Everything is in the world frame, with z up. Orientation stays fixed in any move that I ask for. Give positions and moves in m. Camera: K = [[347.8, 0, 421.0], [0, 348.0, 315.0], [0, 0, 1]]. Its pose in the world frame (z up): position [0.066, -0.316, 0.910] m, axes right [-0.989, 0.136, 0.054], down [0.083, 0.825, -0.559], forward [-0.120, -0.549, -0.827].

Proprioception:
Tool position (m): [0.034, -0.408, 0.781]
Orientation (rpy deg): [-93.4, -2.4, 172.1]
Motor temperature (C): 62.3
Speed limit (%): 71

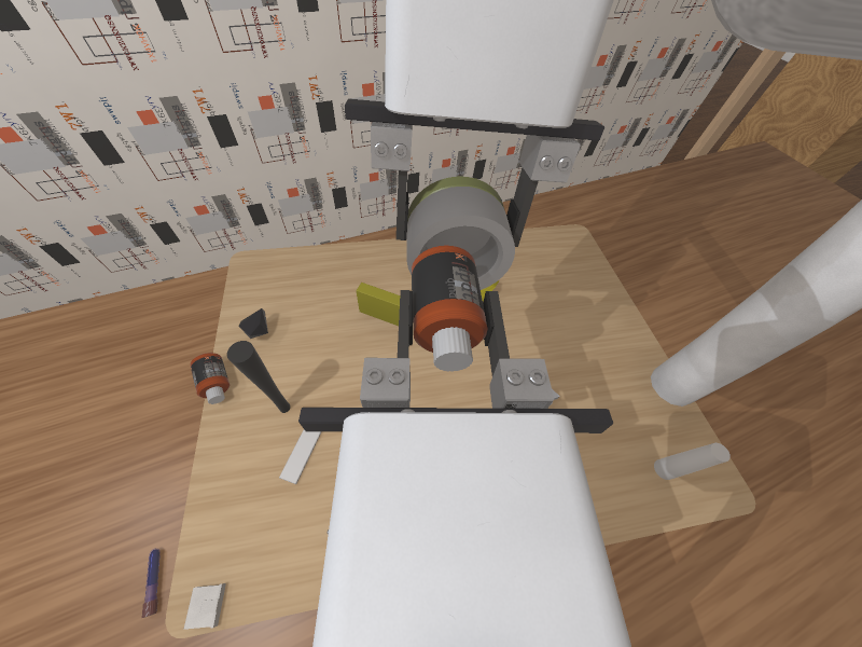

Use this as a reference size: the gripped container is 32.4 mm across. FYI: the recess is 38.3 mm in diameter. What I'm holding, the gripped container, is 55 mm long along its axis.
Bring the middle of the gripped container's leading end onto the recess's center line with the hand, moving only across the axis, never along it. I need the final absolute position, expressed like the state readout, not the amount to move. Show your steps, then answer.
Now at [0.034, -0.408, 0.781]
Move by [-0.009, 0.001, 0.004]
x: 0.034 - 0.009 = 0.025
y: -0.408 + 0.001 = -0.407
z: 0.781 + 0.004 = 0.785
So: [0.025, -0.407, 0.785]

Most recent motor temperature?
62.3 C
